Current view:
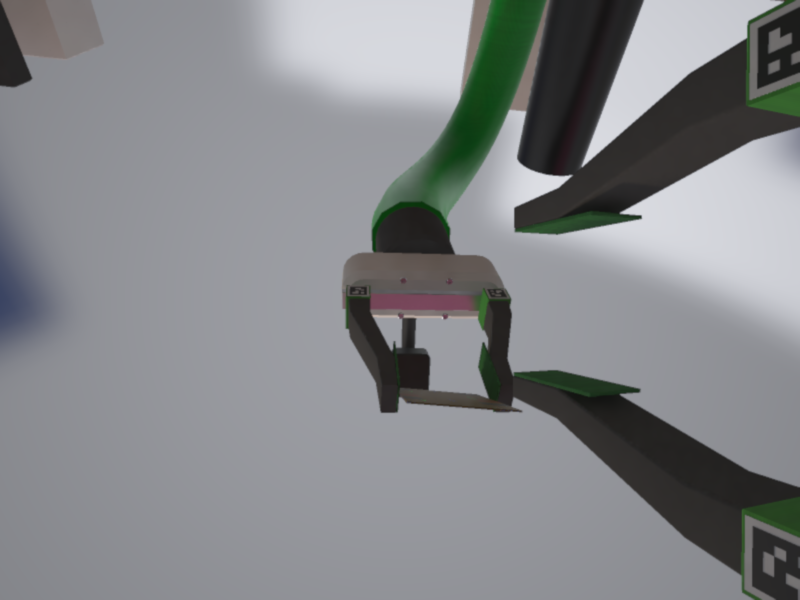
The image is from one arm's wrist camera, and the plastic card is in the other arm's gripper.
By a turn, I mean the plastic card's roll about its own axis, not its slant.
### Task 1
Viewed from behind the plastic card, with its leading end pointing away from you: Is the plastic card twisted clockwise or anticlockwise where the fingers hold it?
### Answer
Anticlockwise

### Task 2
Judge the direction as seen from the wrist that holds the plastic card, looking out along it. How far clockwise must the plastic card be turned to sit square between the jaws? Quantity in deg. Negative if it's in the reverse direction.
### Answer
+5
